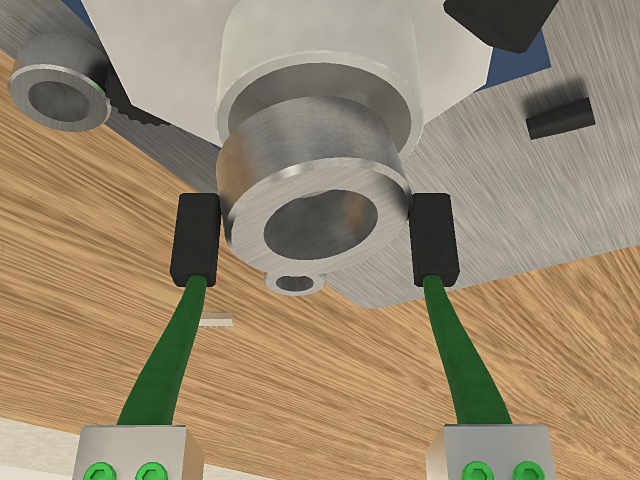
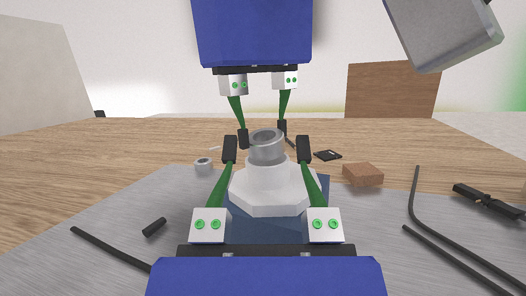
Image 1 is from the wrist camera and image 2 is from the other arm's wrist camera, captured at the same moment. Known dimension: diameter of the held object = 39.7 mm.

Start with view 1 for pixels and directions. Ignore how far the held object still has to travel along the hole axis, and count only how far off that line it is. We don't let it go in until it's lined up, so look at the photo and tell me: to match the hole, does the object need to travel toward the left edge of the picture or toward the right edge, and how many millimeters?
Toward the right edge, 3.1 mm
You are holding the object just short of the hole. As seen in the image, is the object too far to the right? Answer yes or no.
No
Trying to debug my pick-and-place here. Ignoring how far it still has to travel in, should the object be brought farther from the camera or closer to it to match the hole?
Closer
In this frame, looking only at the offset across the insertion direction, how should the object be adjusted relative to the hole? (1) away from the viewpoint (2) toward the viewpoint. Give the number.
2
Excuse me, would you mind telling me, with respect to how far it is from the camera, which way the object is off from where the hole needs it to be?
Too far from the camera
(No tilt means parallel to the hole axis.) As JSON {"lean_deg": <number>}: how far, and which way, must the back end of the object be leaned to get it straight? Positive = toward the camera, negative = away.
{"lean_deg": -4}
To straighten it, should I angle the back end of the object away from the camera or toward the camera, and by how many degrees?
Away from the camera, 4 degrees
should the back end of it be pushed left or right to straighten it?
left
